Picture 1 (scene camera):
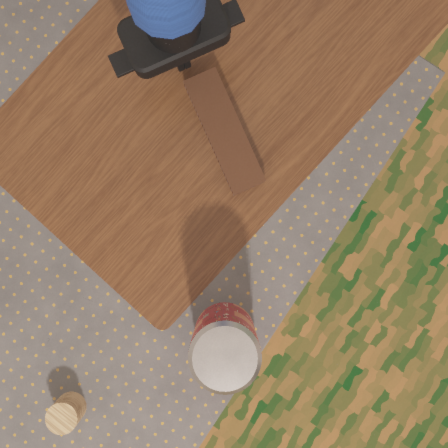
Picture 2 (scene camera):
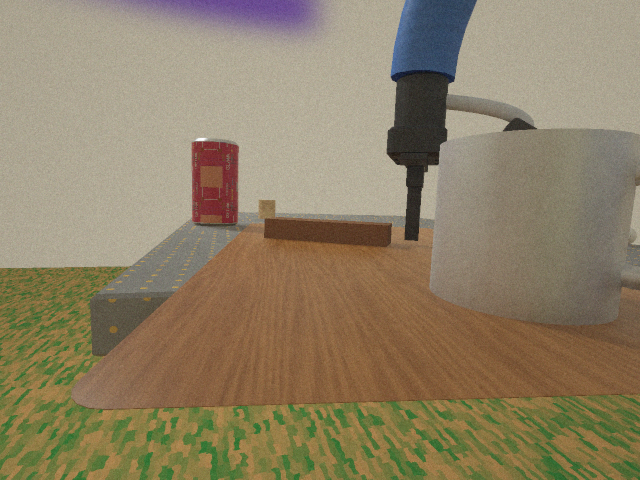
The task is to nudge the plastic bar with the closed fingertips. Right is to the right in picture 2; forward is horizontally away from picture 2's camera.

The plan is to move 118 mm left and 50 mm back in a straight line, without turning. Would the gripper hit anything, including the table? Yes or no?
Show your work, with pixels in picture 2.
Path of the gripper's tip: (411, 239) to (296, 241)
Height above the table: 6 mm to 6 mm
After 21 mm, a finger hits the plastic bar at (388, 239).
Answer: Yes
